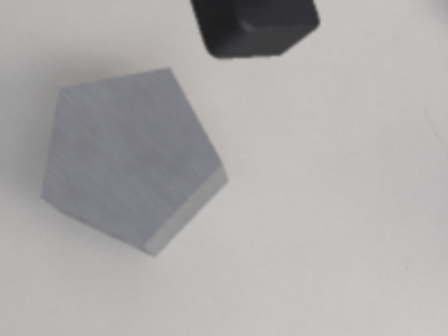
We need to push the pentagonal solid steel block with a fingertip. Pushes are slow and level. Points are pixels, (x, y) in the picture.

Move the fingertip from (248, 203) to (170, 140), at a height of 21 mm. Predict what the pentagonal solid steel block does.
It slides, and turns counterclockwise by about 30° (seen from above).
